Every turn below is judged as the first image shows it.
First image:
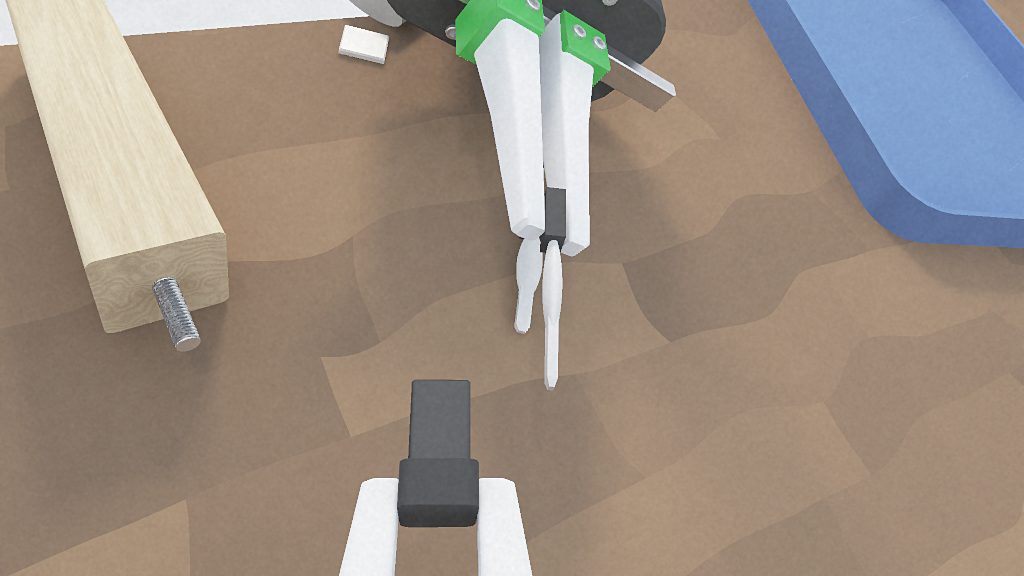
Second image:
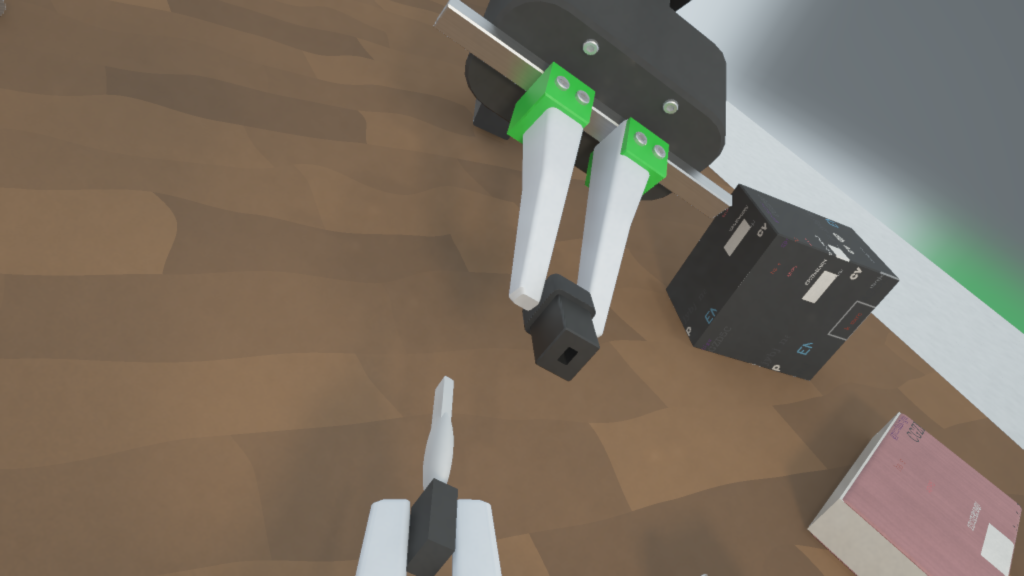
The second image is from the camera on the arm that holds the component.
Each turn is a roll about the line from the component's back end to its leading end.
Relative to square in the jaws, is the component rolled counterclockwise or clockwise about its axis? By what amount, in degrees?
Counterclockwise, 29°

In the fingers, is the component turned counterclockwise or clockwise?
Counterclockwise

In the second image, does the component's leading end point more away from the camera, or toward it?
Away
